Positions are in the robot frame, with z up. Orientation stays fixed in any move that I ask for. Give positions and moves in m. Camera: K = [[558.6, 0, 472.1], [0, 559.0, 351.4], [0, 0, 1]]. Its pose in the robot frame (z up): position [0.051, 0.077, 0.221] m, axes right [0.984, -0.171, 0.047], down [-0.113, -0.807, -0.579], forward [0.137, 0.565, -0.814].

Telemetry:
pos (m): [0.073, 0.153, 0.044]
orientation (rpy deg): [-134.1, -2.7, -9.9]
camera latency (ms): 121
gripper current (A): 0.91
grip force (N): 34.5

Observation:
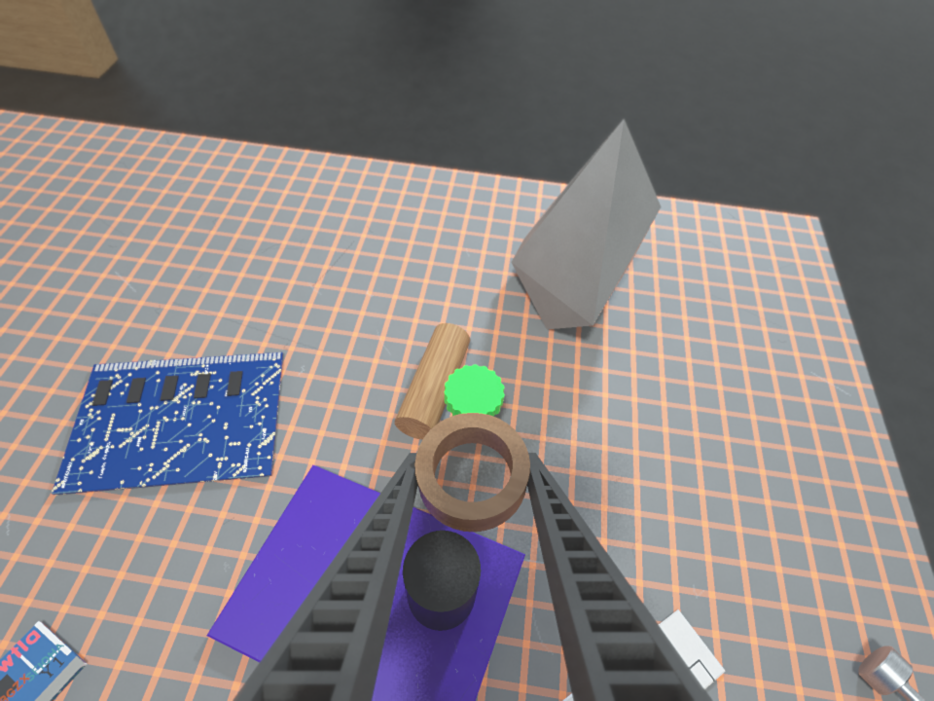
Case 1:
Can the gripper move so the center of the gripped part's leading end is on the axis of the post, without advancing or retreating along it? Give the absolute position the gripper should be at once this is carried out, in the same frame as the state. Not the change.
[0.059, 0.128, 0.044]

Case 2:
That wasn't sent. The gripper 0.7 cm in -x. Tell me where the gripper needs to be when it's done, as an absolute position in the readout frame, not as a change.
[0.066, 0.153, 0.044]

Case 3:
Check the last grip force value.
34.5 N
